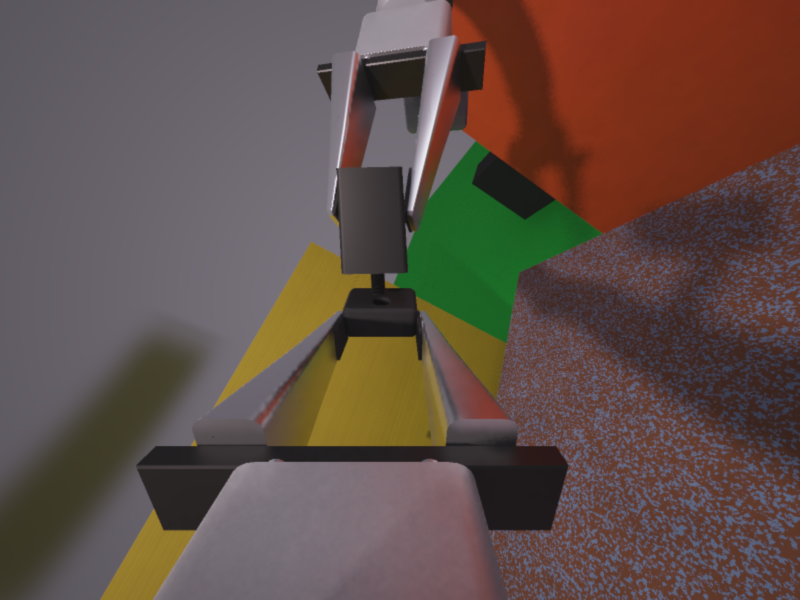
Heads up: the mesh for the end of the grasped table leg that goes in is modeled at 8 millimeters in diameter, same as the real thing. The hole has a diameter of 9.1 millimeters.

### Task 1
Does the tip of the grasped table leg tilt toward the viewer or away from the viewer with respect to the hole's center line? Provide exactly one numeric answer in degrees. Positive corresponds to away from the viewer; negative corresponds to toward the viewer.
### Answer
-6
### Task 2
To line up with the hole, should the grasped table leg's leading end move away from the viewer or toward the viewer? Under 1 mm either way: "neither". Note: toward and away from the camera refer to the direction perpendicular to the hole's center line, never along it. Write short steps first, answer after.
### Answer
Tip at x=378, y=293, hole at x=381, y=301
Gap along the axis ≈ 3.2 mm
Pushed straight in, it lands at x=378, y=298
Its miss has a component of 3.1 px away from the viewer
Scale that way ≈ 0.86 px/mm
Offset = 3.1 / 0.86 = 3.6 mm
Final answer: Toward
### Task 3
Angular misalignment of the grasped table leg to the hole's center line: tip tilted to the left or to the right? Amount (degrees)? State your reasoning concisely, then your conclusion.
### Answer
Tip at x=378, y=293
50 mm back along its center line: x=373, y=195
If it were straight, that would be at x=374, y=196
The difference has a component of 1.2 px to the left
At about 2.13 px/mm, that's 1.2 / 2.13 = 0.6 mm
Its rear end leans asin(0.6 / 50) = 1° that way, so its tip points to the right
Final answer: Right, 1°
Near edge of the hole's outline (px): x=381, y=305
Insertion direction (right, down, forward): [0.00, 0.88, 0.47]
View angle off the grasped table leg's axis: 69°
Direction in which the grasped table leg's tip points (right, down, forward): [0.02, 0.92, 0.38]
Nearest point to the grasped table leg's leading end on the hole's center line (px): x=381, y=295
